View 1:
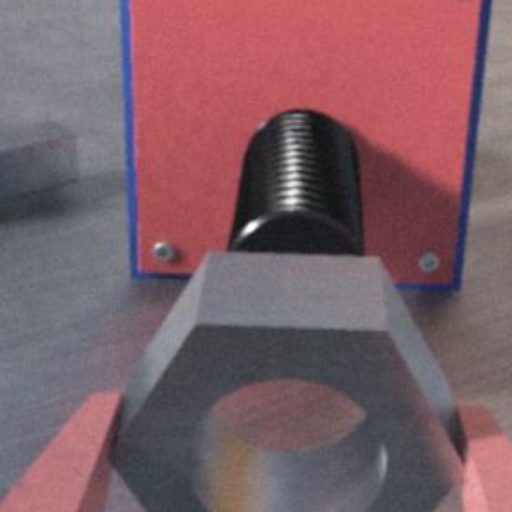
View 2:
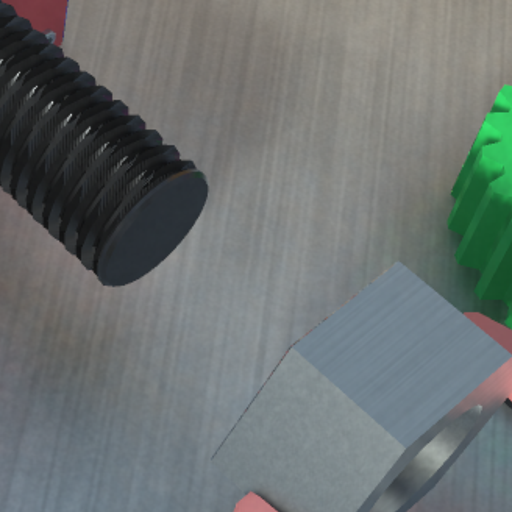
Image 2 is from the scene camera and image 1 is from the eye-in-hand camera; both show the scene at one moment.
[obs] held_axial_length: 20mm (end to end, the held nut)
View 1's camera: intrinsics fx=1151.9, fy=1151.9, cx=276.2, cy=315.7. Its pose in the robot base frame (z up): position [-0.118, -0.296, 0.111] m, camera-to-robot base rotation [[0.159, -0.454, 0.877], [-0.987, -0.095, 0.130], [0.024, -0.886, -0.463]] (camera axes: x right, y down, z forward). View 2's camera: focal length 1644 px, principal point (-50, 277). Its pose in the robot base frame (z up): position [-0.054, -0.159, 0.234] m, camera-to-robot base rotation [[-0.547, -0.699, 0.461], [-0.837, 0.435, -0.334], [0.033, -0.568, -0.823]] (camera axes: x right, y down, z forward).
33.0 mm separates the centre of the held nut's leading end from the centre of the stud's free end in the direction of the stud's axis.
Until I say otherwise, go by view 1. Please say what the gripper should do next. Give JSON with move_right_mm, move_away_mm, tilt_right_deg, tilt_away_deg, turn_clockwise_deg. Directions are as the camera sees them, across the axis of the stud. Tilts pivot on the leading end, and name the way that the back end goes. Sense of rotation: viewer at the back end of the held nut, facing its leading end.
{"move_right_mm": 0.0, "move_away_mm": 0.0, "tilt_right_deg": -1, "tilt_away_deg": 0, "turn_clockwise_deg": 0}
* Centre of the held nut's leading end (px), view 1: (289, 379)
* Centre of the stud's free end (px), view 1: (295, 276)
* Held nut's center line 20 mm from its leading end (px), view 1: (286, 462)
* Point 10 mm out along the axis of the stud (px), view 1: (293, 304)
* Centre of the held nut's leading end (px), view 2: (314, 374)
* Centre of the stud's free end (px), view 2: (157, 232)
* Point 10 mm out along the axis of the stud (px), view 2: (203, 274)
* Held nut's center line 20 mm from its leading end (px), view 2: (419, 467)
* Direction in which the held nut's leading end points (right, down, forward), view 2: [-0.65, -0.64, 0.41]
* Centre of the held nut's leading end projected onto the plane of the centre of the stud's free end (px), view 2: (157, 232)
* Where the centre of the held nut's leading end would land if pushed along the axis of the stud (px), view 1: (295, 276)
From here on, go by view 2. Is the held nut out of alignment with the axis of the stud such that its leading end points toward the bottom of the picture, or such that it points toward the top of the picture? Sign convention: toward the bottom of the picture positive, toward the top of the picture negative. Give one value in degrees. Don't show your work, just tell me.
0.4
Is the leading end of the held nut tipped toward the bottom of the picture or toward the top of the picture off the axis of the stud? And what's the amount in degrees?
Down, 0.4°
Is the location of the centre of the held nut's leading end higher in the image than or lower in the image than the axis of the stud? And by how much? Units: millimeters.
0.0 mm
